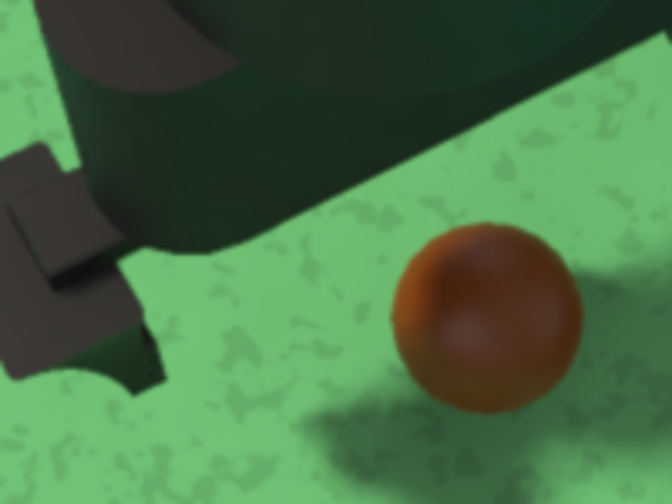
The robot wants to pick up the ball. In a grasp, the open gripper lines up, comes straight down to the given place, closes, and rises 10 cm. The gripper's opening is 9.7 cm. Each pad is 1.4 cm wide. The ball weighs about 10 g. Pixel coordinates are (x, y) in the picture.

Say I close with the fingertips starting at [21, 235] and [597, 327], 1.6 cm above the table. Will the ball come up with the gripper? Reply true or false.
true
